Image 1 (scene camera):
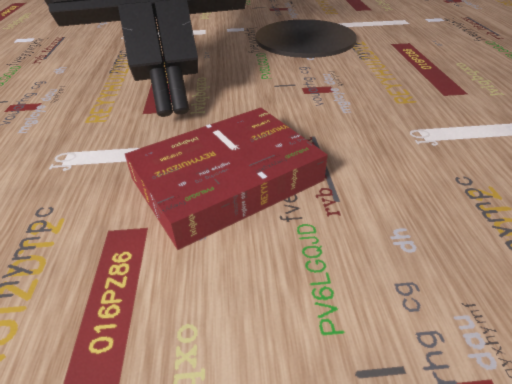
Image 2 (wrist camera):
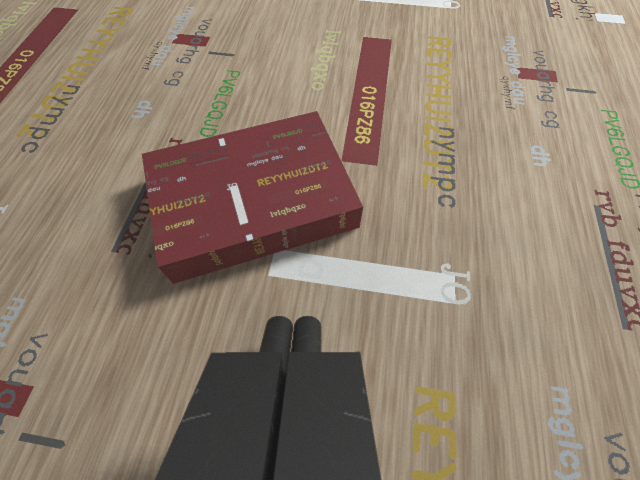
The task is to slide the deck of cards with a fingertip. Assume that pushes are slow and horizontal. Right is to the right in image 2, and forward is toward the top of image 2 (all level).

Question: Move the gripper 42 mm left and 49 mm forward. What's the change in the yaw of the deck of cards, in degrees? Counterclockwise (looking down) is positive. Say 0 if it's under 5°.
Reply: -28

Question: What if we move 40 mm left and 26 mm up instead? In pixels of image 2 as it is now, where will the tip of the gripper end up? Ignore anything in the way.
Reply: (158, 301)
